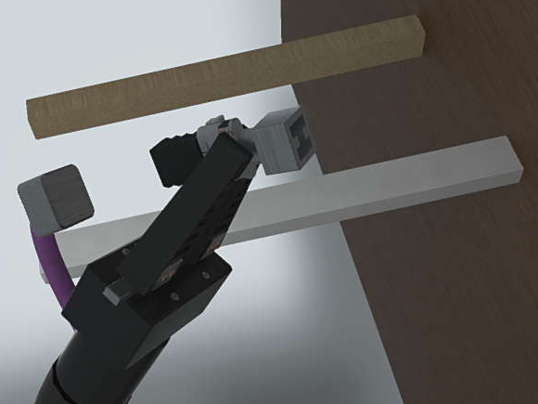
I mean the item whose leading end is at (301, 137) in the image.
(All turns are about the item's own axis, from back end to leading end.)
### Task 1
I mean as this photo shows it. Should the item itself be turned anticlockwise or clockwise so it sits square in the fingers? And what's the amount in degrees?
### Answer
clockwise, 11 degrees
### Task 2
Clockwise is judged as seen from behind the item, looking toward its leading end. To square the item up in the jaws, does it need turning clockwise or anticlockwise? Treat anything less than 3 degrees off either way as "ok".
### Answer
anticlockwise
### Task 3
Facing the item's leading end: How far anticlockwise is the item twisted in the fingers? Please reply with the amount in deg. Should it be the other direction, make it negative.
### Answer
11
